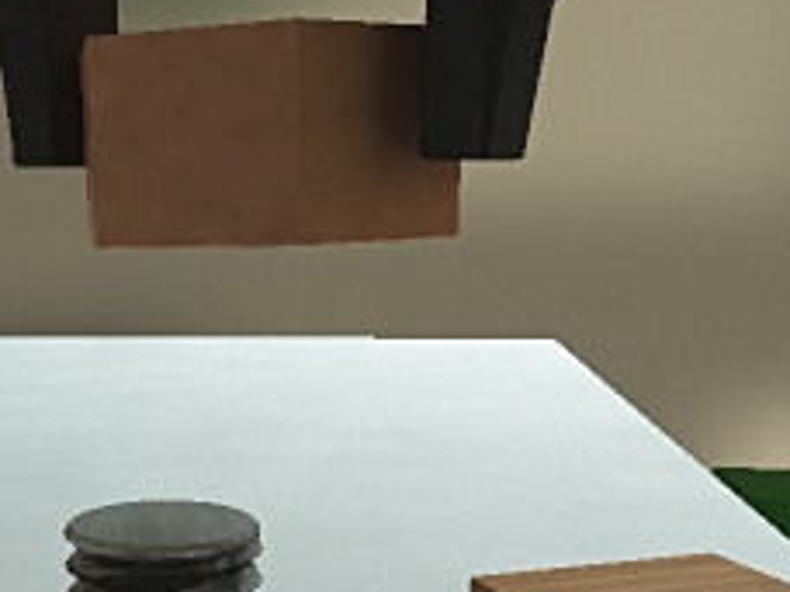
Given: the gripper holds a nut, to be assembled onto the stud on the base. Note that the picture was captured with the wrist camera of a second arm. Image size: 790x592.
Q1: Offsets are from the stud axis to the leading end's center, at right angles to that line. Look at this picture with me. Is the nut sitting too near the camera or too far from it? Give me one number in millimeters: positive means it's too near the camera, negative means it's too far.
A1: -4.1 mm

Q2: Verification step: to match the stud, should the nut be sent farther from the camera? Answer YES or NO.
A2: NO

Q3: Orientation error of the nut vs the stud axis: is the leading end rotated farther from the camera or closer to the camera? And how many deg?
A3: Closer, 1 degree

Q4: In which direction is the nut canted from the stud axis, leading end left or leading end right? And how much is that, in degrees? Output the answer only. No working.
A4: Right, 1 degree

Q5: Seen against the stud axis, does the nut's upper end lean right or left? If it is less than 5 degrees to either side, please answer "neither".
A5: neither

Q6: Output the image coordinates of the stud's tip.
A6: [162, 521]

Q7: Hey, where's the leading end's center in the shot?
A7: [262, 240]

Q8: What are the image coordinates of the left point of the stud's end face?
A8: [71, 521]

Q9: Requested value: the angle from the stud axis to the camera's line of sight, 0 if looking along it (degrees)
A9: 76 degrees

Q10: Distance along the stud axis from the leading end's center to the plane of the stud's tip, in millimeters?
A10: 31.6 mm

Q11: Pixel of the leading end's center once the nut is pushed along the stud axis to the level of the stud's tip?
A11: [260, 512]

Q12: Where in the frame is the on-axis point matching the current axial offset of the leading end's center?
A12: [158, 242]

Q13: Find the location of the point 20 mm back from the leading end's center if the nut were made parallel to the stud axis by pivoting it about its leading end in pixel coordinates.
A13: [264, 48]
